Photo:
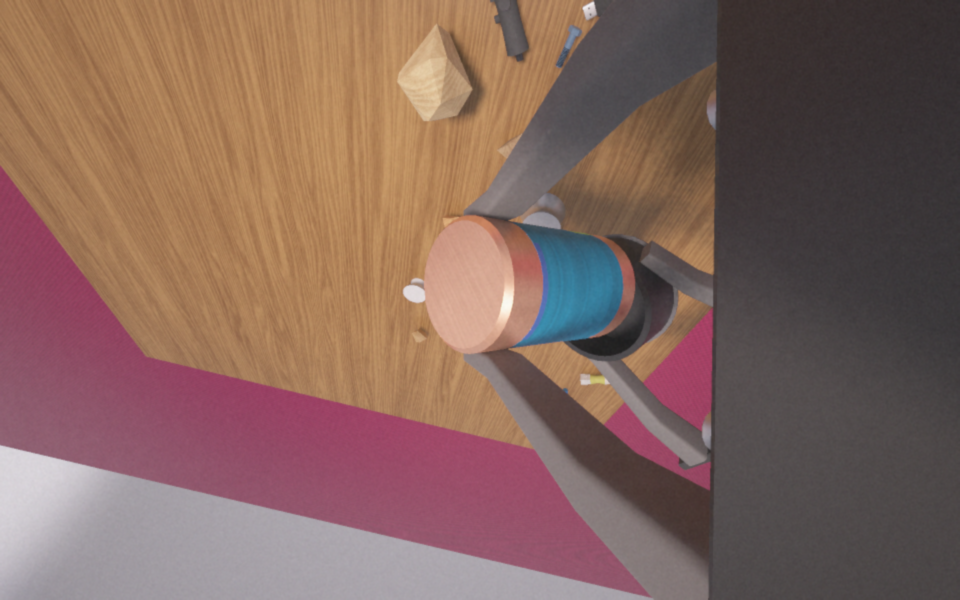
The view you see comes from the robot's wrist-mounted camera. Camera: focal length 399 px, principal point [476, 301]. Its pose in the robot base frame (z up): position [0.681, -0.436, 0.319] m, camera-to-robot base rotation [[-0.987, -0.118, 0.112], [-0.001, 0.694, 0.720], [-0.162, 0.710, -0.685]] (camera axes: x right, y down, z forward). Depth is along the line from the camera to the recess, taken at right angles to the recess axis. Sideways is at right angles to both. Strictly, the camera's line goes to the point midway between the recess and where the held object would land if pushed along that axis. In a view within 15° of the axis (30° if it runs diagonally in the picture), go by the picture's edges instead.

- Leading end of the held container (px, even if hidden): [588, 286]
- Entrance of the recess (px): [591, 305]
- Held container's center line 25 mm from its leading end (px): [555, 286]
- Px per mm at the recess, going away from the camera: 1.7
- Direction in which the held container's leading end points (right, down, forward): [0.75, -0.02, 0.66]
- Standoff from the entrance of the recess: 7.8 mm
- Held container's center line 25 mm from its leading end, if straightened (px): [558, 301]
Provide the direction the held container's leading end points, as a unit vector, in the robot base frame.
[-0.67, 0.46, -0.58]
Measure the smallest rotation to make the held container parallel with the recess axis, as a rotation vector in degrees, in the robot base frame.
[-11, -9, 5]
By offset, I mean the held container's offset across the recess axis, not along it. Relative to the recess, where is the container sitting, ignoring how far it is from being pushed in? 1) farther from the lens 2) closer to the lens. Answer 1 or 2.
2
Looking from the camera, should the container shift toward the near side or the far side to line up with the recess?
Far side
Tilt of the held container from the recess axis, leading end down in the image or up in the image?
Down
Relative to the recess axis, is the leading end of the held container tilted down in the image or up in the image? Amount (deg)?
15° down
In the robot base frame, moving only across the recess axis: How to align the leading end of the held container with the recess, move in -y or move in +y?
+y
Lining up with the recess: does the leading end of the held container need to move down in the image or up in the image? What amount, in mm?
8.9 mm down
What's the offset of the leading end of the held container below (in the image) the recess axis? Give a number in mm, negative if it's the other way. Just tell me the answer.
-8.9
